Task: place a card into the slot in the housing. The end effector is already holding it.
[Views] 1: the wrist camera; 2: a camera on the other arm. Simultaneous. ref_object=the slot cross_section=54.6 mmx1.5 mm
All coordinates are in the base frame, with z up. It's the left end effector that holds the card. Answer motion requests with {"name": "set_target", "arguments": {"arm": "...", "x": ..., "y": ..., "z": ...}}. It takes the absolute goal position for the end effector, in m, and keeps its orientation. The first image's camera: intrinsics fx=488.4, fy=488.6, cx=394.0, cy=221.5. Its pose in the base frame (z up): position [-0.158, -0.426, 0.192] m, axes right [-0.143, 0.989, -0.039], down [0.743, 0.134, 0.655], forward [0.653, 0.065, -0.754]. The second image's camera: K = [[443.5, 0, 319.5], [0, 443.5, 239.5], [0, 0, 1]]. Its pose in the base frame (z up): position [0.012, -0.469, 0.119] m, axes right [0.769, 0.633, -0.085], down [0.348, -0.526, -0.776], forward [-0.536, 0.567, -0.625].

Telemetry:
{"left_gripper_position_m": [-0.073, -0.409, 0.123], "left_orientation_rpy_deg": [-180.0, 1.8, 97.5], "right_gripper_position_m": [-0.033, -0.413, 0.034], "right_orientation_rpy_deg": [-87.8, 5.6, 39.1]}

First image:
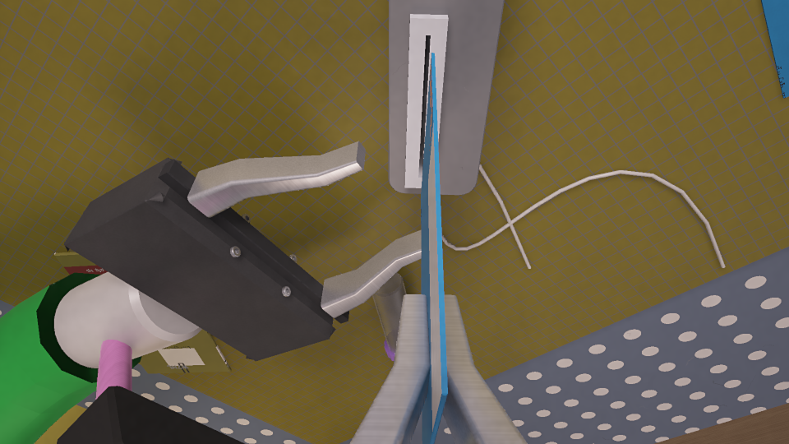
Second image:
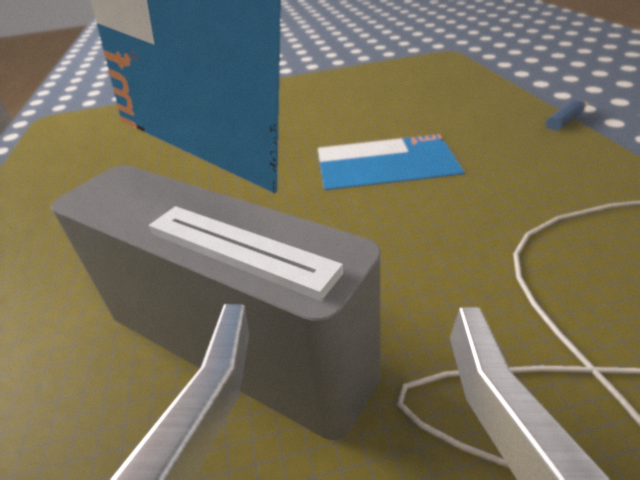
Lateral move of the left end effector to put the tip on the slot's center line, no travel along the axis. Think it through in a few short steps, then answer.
Now at [-0.073, -0.409, 0.123]
Move by [0.008, 0.001, 0.000]
x: -0.073 + 0.008 = -0.065
y: -0.409 + 0.001 = -0.408
z: 0.123 + 0.000 = 0.123
So: {"name": "set_target", "arguments": {"arm": "left", "x": -0.065, "y": -0.408, "z": 0.123}}

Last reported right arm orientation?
[-87.8, 5.6, 39.1]

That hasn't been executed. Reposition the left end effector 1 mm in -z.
{"name": "set_target", "arguments": {"arm": "left", "x": -0.073, "y": -0.409, "z": 0.122}}
